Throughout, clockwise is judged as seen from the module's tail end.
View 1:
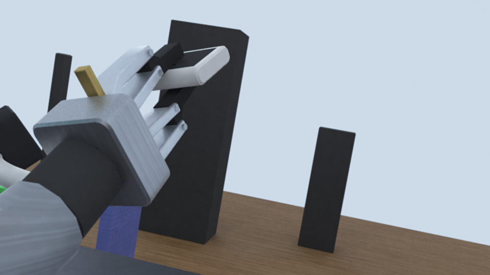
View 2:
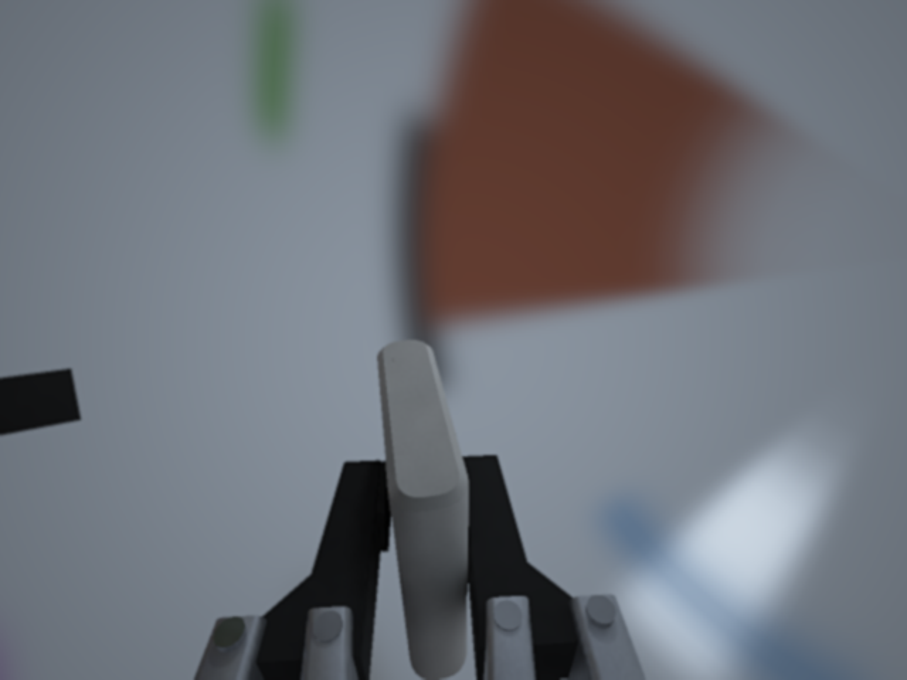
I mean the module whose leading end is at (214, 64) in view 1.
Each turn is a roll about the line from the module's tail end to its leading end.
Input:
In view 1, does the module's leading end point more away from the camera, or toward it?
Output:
Toward
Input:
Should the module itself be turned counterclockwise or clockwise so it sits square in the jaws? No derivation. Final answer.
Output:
Clockwise
